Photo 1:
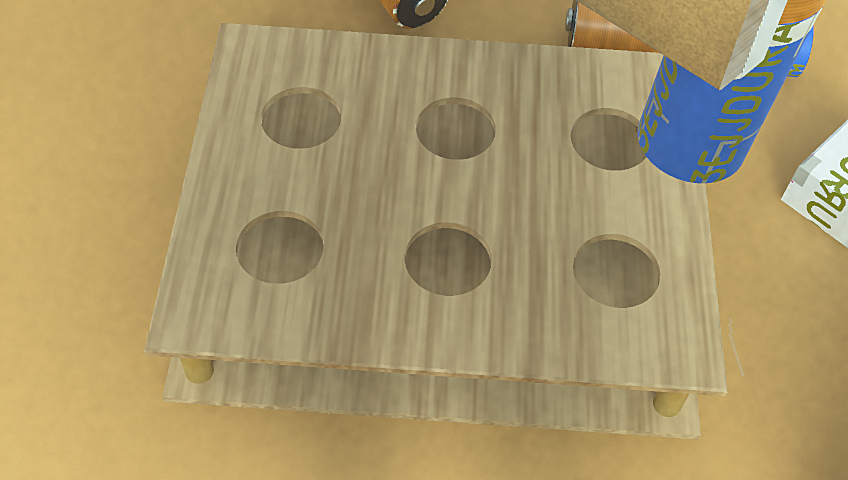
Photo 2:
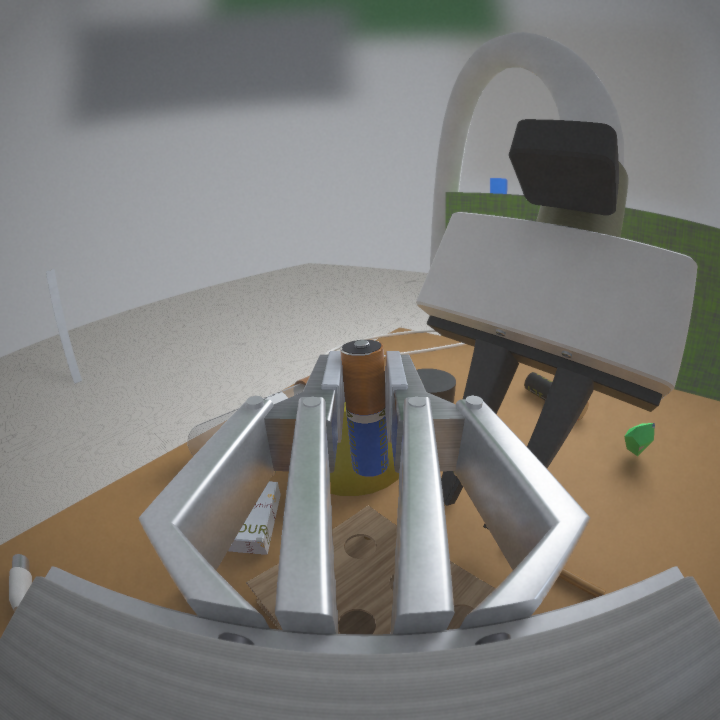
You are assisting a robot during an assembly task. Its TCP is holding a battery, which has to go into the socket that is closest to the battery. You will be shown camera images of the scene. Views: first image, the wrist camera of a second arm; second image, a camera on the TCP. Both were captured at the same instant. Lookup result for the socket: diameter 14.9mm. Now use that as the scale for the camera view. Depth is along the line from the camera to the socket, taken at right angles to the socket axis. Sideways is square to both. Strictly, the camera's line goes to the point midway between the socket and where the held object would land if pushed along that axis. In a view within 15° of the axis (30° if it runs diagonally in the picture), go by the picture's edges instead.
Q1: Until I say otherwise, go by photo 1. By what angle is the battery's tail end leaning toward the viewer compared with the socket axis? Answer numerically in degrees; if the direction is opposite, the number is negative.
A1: -2
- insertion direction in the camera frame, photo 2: [0.02, 0.92, 0.39]
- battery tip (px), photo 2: (370, 465)
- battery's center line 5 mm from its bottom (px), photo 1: (701, 116)
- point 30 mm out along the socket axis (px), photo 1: (654, 162)
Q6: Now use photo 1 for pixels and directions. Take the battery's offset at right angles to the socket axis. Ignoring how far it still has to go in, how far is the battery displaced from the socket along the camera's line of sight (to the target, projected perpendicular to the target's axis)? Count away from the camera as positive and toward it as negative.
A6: -8 mm
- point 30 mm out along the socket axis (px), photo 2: (357, 503)
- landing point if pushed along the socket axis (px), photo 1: (624, 313)
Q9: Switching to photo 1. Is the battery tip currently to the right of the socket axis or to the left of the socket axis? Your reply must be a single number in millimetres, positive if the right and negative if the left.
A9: +4
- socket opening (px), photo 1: (616, 270)
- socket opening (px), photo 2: (360, 546)
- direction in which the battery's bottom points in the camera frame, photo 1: [-0.07, 0.56, 0.82]
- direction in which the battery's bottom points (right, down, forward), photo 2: [0.06, 0.92, 0.38]
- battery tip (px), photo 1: (690, 141)
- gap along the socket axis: 45 mm
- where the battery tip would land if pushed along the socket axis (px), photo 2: (371, 535)
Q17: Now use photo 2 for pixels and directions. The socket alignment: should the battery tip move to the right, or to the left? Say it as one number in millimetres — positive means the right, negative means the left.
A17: -6
